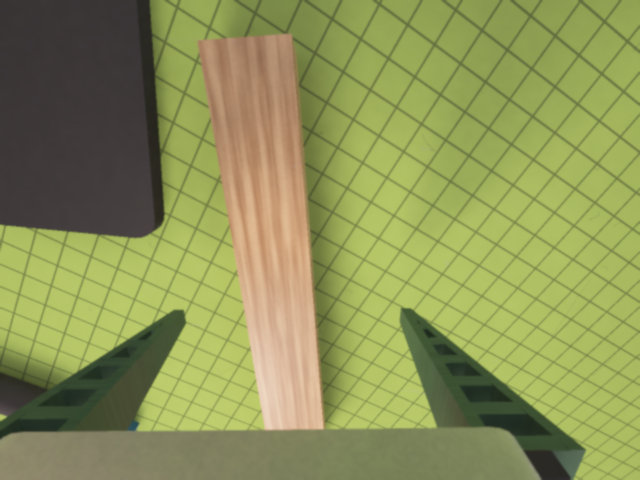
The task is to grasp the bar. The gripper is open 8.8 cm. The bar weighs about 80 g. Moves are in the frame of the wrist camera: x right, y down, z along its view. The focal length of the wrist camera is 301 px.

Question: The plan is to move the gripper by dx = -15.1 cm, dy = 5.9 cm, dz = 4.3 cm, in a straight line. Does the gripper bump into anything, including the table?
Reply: Yes.
